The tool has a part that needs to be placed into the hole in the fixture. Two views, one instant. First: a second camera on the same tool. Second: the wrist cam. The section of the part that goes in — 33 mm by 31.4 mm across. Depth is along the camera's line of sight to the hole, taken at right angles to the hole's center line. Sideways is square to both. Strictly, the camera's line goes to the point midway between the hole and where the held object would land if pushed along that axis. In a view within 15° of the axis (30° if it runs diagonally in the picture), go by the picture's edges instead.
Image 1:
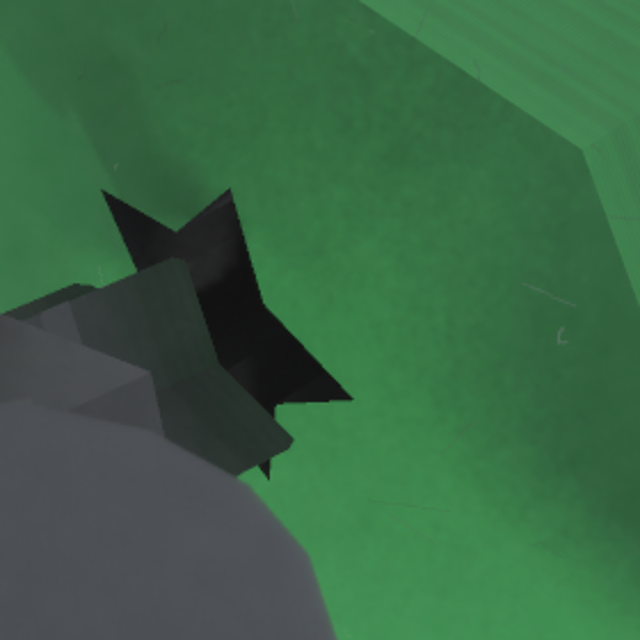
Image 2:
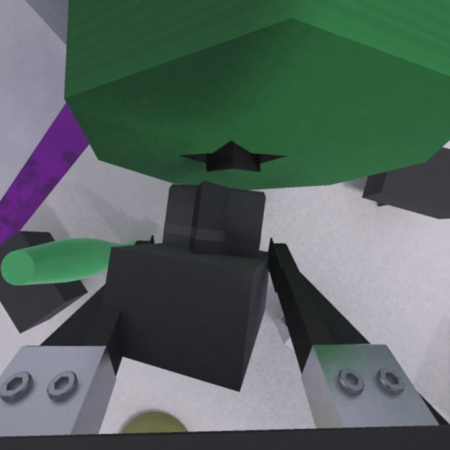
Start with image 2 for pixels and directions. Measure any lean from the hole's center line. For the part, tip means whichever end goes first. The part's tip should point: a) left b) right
a
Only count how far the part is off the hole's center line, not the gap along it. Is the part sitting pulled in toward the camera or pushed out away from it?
Pulled in toward the camera, 10.9 mm.
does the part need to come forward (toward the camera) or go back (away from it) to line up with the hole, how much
back, 10.9 mm
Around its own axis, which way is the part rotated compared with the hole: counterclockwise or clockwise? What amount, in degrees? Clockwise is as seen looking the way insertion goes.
Counterclockwise, 12°
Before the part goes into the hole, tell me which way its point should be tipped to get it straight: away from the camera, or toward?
Away
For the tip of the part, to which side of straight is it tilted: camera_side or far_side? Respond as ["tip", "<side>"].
["tip", "camera_side"]
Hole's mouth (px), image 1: (210, 323)
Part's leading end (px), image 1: (181, 393)
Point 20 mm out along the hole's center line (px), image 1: (73, 406)
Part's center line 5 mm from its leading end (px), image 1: (142, 412)
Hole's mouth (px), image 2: (232, 160)
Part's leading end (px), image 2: (220, 190)
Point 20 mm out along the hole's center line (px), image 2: (231, 211)
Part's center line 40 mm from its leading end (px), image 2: (205, 305)
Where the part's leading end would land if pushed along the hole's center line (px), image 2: (221, 151)
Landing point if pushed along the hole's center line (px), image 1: (278, 332)
